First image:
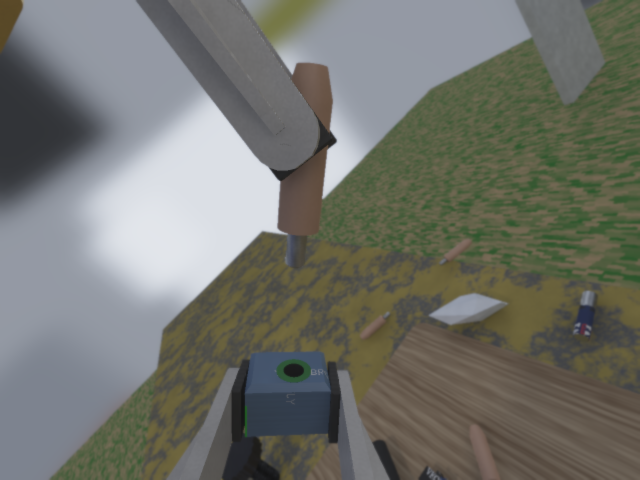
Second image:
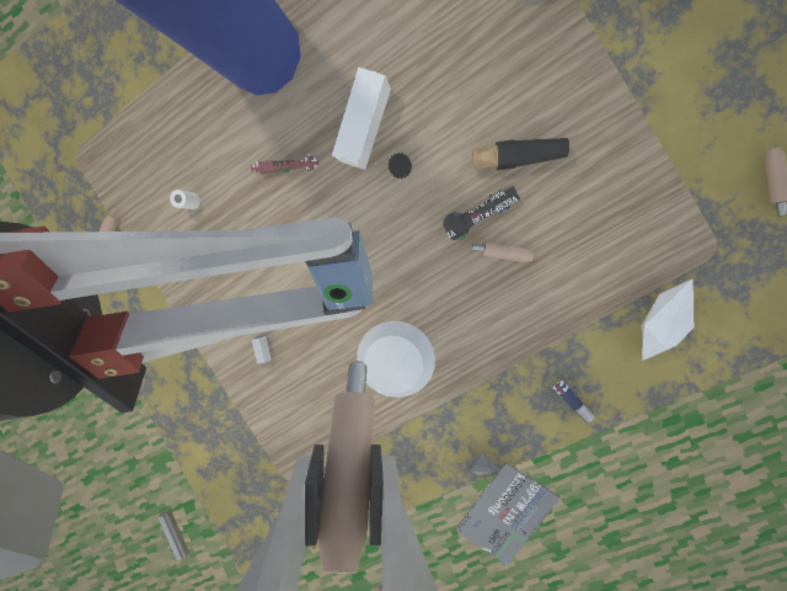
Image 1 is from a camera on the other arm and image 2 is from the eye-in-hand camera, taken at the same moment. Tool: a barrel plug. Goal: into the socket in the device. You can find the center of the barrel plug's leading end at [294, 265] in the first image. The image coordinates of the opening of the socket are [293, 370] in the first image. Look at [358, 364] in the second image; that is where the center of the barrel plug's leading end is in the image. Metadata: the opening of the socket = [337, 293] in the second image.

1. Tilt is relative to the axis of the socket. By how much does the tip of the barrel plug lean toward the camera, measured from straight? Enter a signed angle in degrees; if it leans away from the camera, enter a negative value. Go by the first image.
-4°

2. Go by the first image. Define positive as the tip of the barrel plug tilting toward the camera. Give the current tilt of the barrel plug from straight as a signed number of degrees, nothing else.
-4

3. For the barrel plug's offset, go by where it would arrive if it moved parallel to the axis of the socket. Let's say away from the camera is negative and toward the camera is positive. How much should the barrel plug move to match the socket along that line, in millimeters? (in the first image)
+8 mm

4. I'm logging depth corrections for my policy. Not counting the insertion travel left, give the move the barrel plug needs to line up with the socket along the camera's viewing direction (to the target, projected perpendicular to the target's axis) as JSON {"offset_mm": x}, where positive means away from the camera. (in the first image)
{"offset_mm": -8}

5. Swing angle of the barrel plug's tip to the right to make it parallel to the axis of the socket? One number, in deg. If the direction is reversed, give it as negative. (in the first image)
3

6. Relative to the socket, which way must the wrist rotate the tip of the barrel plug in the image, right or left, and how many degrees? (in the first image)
Right, 3 degrees
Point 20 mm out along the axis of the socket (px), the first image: [296, 306]
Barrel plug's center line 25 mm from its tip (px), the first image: [302, 177]
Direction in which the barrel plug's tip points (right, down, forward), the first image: [-0.10, 0.94, 0.33]
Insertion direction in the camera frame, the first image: [-0.05, 0.96, 0.28]
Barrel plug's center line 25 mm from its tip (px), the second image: [349, 451]
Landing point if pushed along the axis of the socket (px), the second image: [360, 290]
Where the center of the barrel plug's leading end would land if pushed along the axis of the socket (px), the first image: [291, 352]
